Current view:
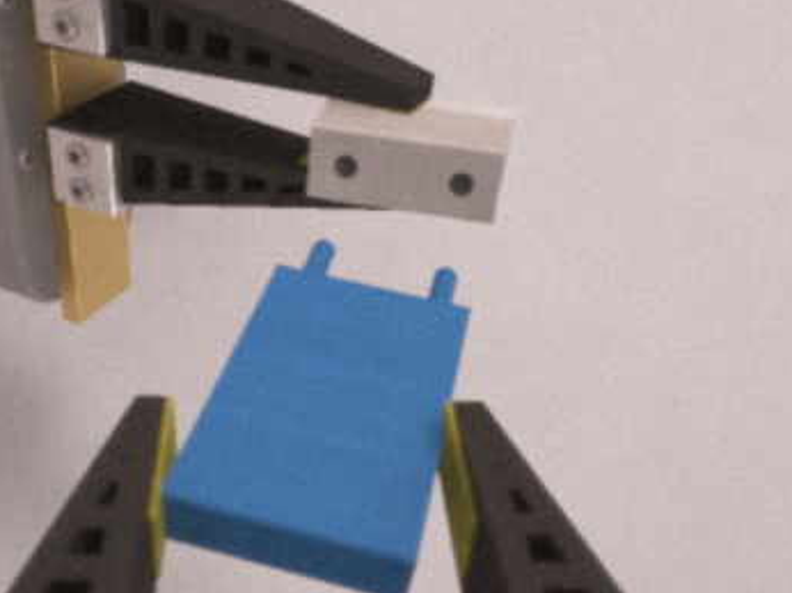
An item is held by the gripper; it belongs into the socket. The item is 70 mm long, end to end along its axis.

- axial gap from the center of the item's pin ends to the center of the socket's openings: 19.6 mm
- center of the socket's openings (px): [402, 175]

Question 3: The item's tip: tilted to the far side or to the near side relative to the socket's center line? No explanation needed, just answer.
near side

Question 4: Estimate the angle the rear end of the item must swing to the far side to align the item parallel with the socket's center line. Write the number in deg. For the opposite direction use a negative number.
-2
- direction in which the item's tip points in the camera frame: [0.27, -0.64, 0.72]
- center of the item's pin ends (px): [385, 261]

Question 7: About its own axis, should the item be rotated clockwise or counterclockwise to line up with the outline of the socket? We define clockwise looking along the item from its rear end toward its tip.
counterclockwise

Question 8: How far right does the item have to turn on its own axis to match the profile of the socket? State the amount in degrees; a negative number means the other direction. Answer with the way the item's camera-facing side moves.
-3
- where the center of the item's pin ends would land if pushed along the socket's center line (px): [402, 213]

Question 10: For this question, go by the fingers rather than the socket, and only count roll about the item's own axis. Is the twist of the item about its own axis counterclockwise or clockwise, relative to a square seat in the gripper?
clockwise

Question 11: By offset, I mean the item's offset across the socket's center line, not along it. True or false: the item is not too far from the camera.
False

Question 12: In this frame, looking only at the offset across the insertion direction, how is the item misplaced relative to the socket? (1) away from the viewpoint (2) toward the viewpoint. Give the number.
1
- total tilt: 2°
